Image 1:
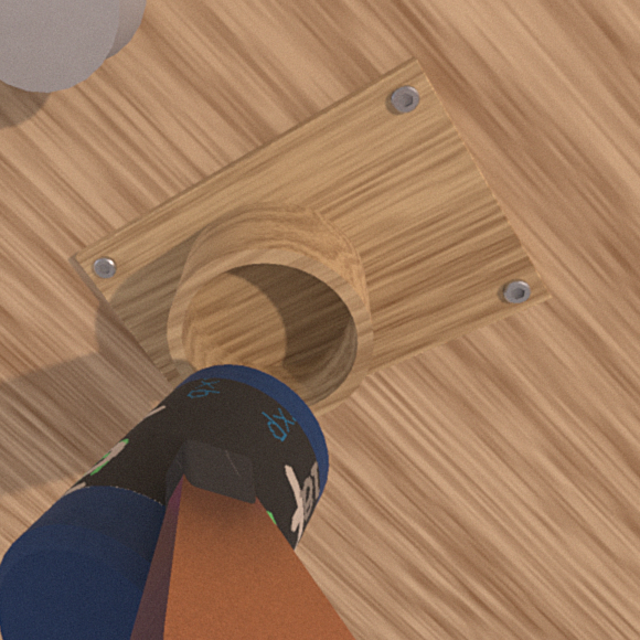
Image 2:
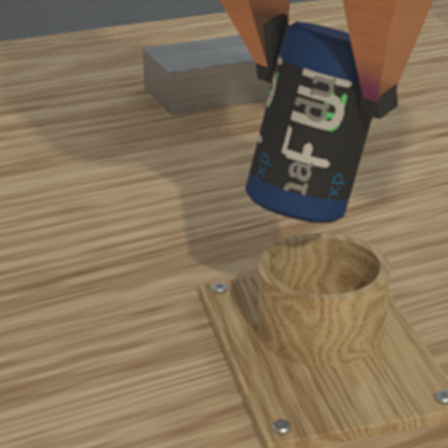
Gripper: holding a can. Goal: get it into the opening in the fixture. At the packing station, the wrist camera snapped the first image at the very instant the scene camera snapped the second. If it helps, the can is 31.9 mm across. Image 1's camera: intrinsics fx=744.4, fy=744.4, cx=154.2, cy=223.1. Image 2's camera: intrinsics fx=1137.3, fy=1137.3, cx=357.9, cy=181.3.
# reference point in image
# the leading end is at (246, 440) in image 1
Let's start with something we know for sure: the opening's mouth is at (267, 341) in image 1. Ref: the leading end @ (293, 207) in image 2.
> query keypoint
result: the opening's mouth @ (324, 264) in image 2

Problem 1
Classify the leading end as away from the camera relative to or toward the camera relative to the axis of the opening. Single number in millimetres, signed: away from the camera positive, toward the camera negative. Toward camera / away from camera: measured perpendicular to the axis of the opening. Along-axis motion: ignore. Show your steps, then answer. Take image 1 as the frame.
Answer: Image 1: leading end at (246, 440), opening at (267, 341)
Image 2: leading end at (293, 207), opening at (324, 264)
Let g be the gap along the axis, d the offset away from image 1's camera, and s the offset to the right in image 1
s ≈ -2.0 mm
In image 1 it looks 18.7 mm out along the axis: 0.54 g + 0.84 d + 0.01 s = 18.7
In image 2 it looks 17.3 mm out along the axis: 0.86 g + 0.15 d - 0.48 s = 17.3
Solving: g = 17.0 mm, d = 11.3 mm
Answer: +11.3
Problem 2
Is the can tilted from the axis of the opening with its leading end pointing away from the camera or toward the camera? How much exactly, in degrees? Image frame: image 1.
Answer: away, 9°
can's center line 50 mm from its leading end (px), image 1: (110, 625)
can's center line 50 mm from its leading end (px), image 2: (335, 50)
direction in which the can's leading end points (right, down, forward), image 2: [-0.27, 0.94, 0.21]
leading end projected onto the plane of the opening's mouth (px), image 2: (292, 255)
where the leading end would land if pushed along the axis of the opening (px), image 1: (252, 386)
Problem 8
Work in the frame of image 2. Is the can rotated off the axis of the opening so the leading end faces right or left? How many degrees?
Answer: left, 13°
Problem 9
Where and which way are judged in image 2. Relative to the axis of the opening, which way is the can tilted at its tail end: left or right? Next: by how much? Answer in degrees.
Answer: right, 13°
